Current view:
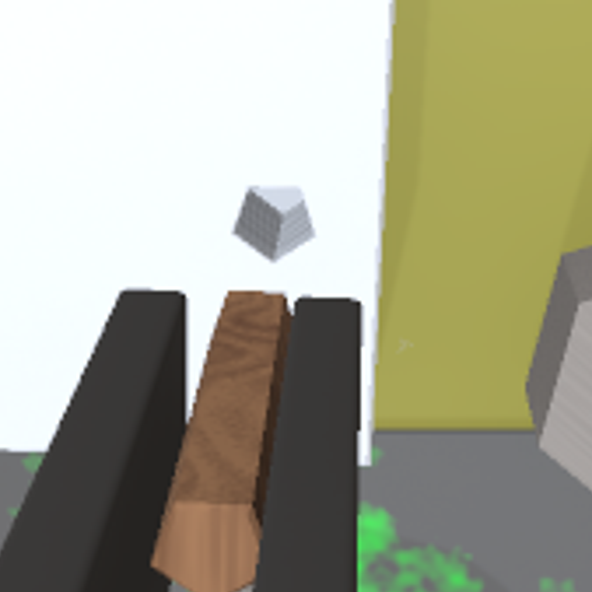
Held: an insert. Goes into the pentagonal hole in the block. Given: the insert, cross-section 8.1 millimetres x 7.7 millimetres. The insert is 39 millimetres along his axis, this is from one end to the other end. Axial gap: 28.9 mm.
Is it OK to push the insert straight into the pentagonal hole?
Yes. It's lined up and straight, so slide it straight in.
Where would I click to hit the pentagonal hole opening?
[274, 222]
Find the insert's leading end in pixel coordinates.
[255, 325]
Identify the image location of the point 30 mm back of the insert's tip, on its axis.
[225, 485]
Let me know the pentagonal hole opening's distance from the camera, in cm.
15.6 cm
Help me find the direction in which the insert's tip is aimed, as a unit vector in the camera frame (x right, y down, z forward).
[0.00, -0.37, 0.93]
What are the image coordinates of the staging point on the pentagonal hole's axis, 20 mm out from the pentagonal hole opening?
[261, 287]
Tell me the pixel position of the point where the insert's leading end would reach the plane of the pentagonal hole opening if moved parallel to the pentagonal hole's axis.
[276, 225]
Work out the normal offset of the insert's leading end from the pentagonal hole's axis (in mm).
0.4 mm
